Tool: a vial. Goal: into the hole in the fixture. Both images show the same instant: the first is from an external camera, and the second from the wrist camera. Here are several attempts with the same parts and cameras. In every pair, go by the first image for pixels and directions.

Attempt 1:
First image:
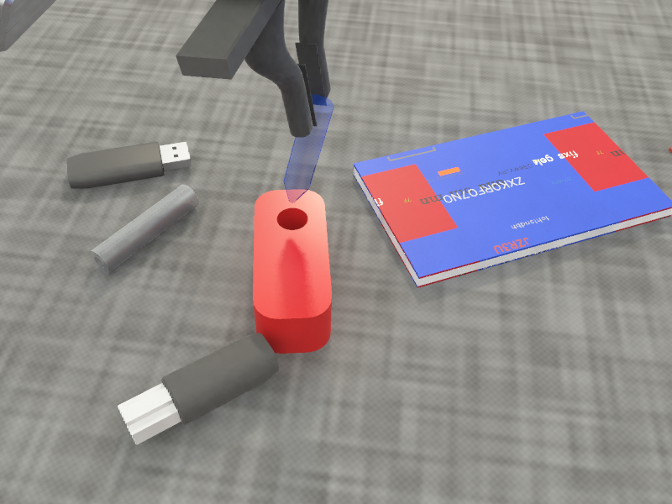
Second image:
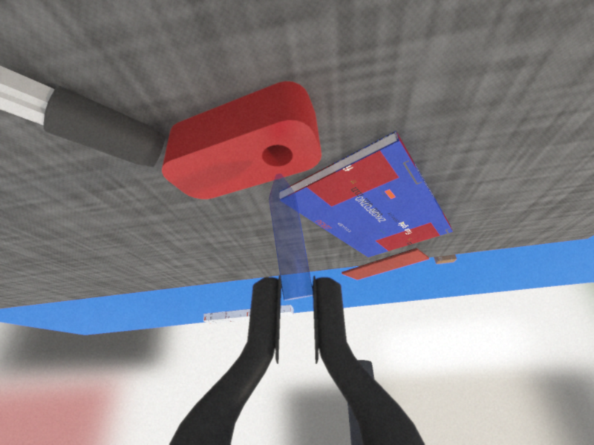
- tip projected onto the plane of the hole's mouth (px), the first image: (292, 218)

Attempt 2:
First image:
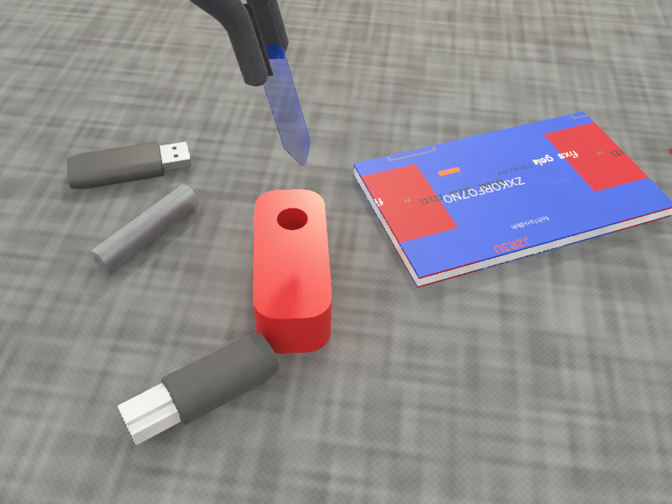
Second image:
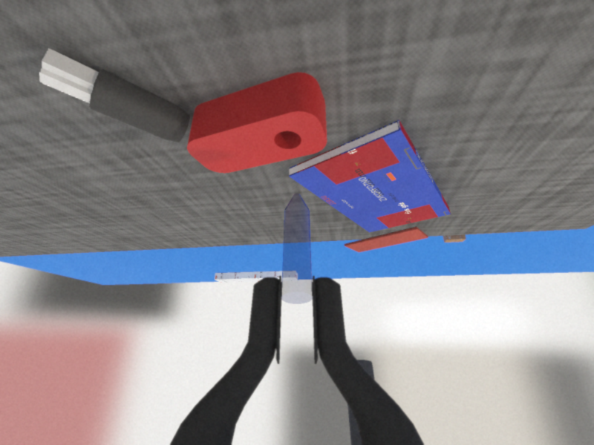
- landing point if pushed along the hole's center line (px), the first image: (303, 213)

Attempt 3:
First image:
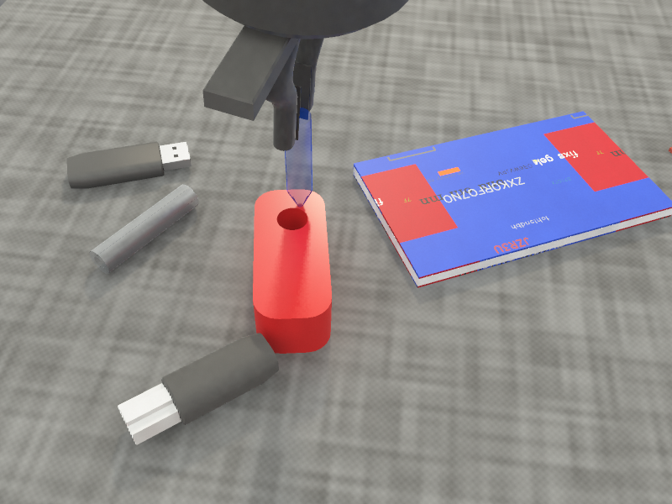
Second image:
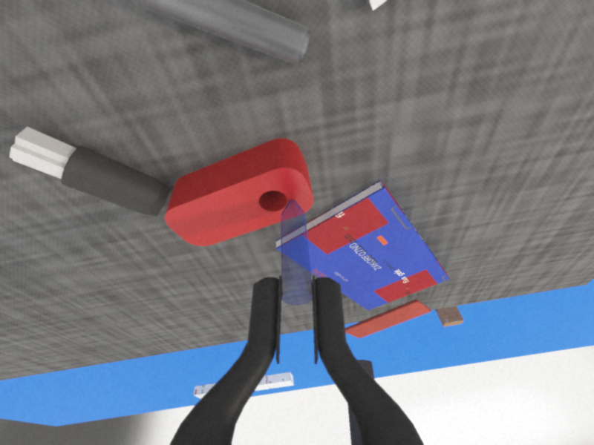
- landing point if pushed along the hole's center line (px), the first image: (300, 205)

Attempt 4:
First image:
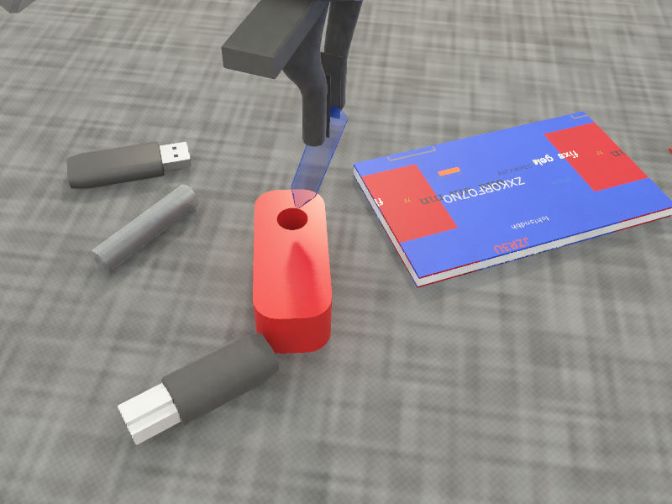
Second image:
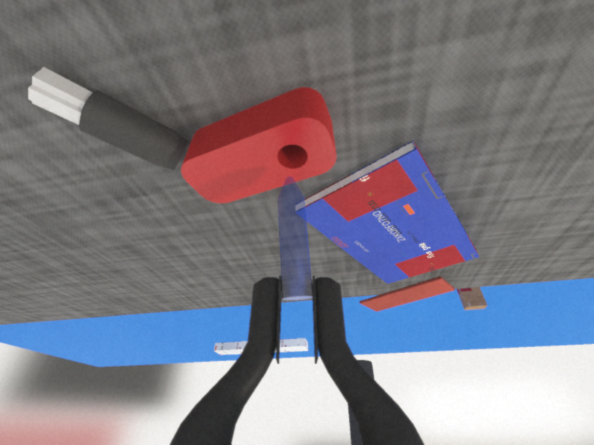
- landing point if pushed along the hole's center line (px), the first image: (298, 222)
